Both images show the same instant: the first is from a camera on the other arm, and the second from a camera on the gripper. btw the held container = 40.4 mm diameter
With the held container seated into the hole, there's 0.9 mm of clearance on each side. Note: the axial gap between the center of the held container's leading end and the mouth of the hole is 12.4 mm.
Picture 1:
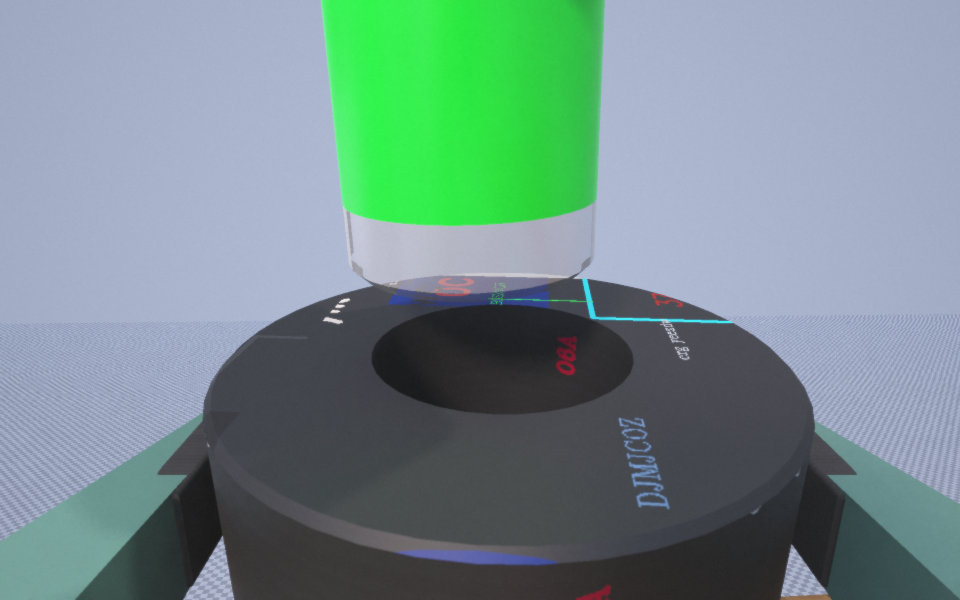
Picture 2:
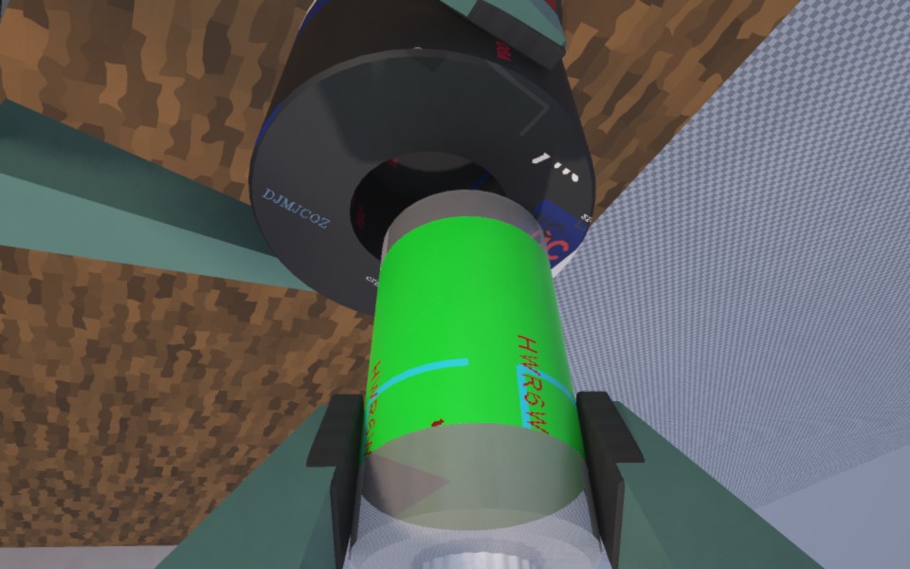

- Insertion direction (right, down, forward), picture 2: [-0.01, -0.73, 0.68]

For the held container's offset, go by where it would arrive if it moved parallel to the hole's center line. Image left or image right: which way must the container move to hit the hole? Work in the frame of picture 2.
Image left

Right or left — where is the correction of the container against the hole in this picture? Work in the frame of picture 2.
Left
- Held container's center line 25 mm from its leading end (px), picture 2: (466, 327)
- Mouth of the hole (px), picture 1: (501, 348)
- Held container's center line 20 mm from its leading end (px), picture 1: (468, 141)
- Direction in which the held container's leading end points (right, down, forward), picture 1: [0.03, 0.94, 0.35]
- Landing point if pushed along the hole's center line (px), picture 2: (463, 218)
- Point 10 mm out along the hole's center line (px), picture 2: (429, 245)
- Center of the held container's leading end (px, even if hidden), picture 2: (464, 251)
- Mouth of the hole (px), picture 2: (430, 219)
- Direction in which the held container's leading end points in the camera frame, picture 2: [-0.01, -0.71, 0.70]
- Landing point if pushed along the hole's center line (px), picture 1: (472, 331)
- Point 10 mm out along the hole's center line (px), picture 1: (502, 291)

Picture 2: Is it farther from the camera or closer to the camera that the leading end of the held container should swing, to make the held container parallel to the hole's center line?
Closer

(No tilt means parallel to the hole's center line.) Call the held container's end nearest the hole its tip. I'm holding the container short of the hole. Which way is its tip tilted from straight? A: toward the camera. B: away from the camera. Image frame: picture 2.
B
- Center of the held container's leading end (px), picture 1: (472, 263)

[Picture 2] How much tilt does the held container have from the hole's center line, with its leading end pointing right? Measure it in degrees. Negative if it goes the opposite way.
0
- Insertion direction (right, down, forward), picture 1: [0.00, 0.94, 0.34]

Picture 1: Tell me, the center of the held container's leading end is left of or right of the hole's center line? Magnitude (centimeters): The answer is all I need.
0.49 cm left

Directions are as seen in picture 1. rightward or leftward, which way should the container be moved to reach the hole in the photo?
rightward

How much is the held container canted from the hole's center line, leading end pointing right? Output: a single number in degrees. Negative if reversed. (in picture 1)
1
